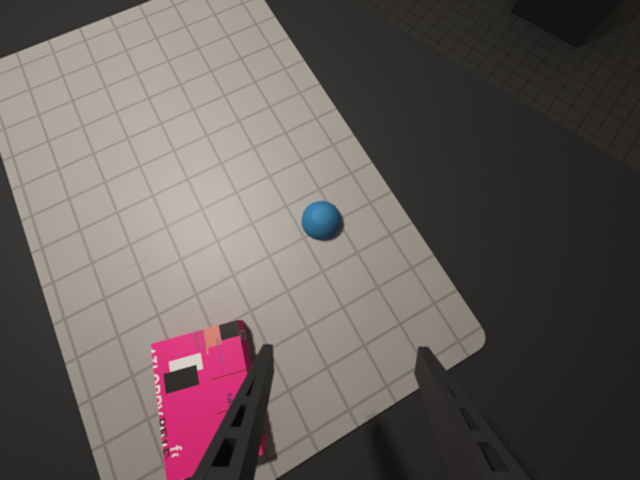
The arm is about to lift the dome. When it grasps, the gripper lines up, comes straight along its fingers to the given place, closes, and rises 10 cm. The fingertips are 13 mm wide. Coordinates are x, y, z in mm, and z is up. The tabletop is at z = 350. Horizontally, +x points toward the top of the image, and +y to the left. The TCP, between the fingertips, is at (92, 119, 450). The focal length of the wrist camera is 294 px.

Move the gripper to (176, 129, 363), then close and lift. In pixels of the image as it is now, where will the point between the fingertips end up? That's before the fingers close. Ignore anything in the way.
(318, 224)

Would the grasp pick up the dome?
No.

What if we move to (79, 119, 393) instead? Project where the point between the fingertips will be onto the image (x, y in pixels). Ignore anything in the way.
(337, 371)

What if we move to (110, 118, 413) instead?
(339, 313)

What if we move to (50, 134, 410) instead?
(308, 439)

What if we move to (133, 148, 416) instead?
(283, 270)
